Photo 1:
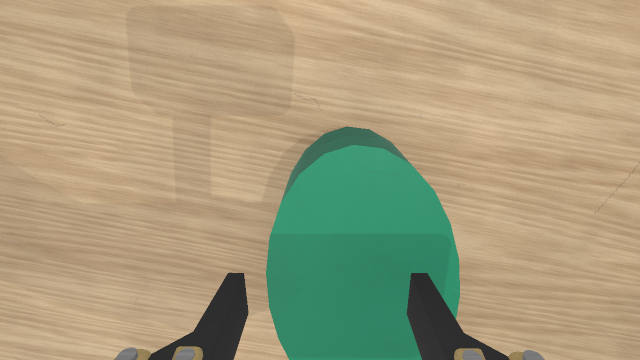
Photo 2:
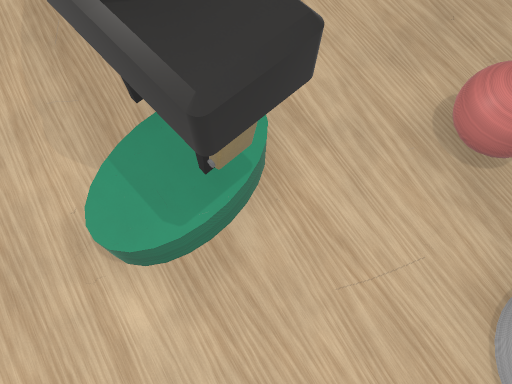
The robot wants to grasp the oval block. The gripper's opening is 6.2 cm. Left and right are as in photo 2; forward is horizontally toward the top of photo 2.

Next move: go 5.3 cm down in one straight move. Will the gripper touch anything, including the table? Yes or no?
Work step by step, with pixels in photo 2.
Path of the gripper's tip: (179, 125) to (190, 164)
Height above the table: 4.8 cm to -0.5 cm
After 1.2 cm, a finger hits the oval block at (230, 163).
Answer: Yes
